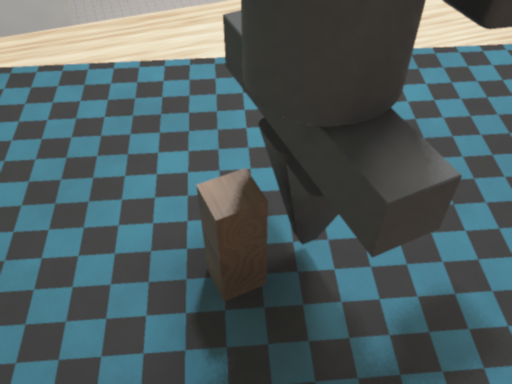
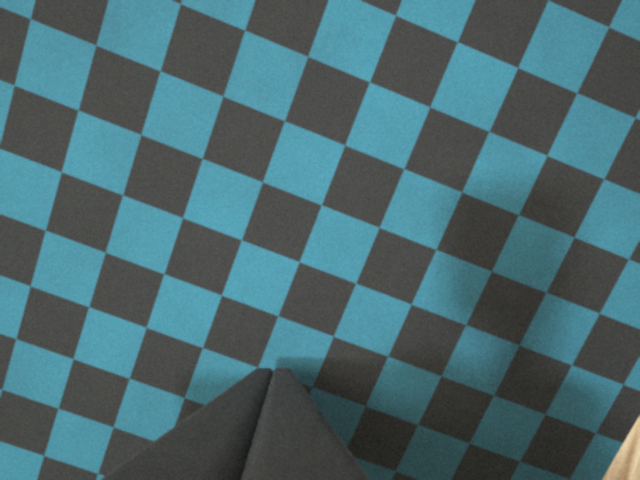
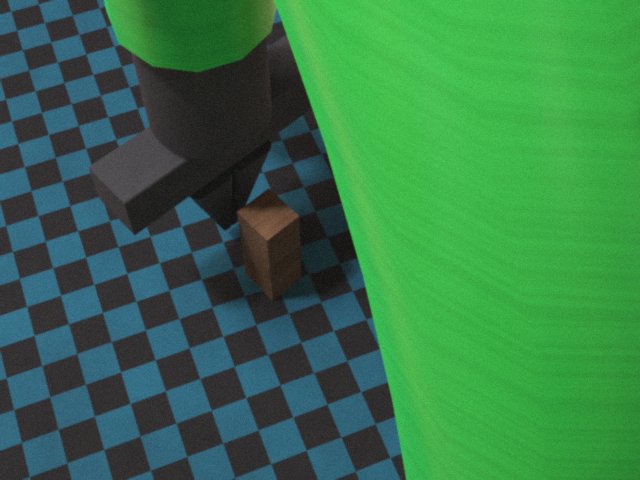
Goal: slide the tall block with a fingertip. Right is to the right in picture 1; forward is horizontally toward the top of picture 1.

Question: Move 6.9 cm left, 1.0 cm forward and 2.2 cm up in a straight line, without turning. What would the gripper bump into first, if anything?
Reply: The tall block
